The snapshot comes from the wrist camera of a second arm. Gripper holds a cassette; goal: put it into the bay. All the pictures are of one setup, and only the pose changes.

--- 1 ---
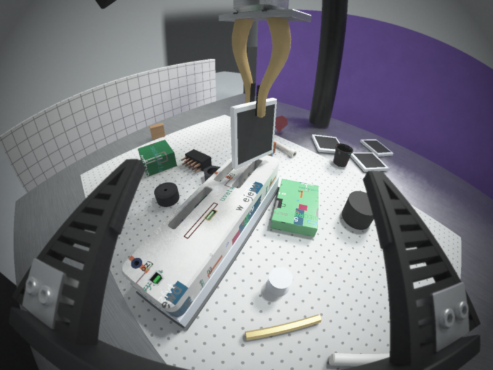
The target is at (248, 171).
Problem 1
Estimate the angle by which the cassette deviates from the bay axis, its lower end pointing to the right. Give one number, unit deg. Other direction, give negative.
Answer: 0.9

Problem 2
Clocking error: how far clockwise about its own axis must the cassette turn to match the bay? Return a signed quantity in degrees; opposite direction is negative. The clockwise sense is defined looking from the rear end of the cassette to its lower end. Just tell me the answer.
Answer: -21.5

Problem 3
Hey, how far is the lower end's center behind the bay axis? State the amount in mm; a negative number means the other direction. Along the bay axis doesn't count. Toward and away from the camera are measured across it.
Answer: 6.9

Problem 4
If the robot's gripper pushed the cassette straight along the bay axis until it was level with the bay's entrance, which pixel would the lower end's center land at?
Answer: (253, 168)

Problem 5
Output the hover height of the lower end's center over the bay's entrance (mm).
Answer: 11.4

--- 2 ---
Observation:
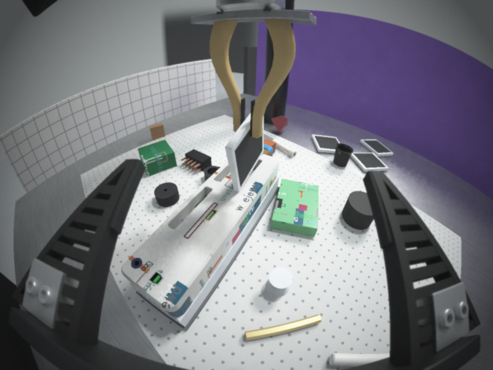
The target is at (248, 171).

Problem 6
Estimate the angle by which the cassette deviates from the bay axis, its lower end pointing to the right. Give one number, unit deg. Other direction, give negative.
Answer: 3.7

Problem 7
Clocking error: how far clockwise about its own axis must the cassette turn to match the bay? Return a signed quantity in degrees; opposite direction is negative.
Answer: -0.5

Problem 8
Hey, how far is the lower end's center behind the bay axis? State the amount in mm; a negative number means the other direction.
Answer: -9.6

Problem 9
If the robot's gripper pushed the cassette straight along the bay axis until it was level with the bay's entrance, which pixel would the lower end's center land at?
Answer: (249, 177)

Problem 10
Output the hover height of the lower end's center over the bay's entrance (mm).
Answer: 9.6

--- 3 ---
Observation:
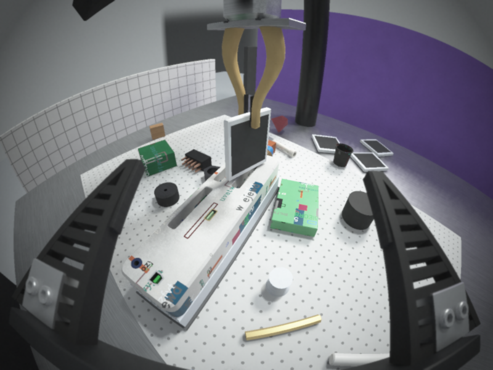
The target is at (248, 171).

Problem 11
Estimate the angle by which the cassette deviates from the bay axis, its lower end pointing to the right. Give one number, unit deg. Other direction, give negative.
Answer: -0.2

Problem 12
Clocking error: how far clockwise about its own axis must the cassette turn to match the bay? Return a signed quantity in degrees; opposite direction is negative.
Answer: -19.3

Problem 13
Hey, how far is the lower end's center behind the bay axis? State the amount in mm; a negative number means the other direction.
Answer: 0.1

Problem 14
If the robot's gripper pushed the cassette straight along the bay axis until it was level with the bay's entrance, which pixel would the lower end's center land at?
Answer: (247, 171)

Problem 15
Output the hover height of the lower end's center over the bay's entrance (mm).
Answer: 2.7
